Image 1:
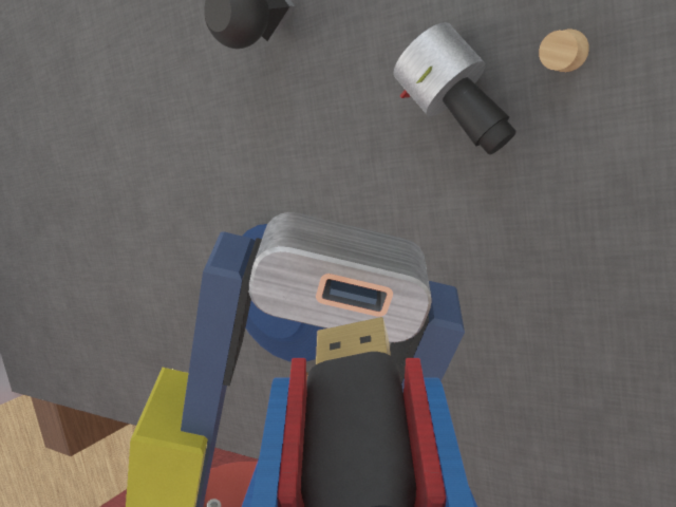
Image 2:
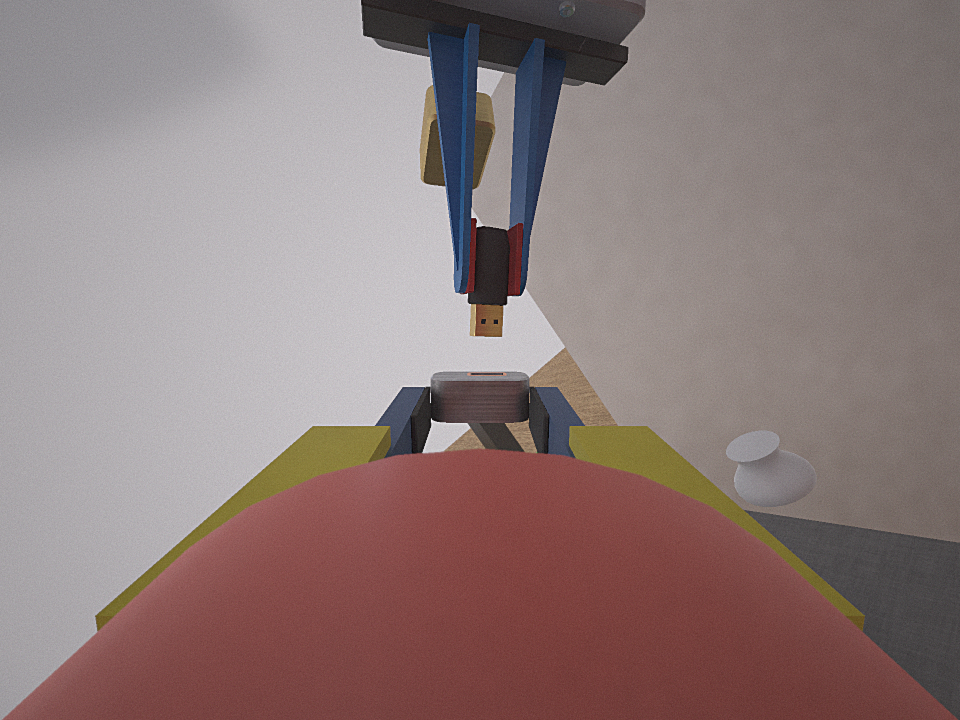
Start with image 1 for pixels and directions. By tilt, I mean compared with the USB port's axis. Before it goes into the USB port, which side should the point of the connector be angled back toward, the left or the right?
It should be angled back toward the right.
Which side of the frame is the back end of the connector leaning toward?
Right
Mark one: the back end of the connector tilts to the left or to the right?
right
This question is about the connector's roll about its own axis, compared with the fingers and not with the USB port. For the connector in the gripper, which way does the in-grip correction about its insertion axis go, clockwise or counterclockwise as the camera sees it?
clockwise
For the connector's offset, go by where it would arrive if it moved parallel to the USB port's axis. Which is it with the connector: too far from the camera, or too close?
Too close to the camera, 2 mm.
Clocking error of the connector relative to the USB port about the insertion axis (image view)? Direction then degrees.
CCW 29 deg
